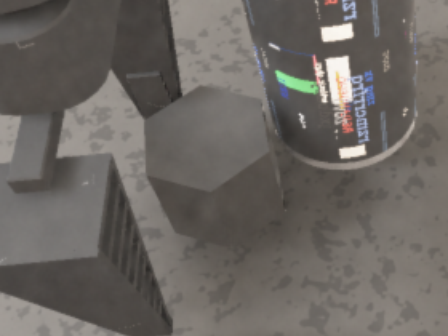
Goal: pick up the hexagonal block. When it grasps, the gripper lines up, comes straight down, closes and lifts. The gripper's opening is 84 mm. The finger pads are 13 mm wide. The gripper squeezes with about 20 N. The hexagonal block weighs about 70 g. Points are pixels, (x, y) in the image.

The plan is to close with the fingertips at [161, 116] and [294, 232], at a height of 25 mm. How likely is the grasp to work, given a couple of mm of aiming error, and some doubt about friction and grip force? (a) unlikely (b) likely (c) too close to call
b
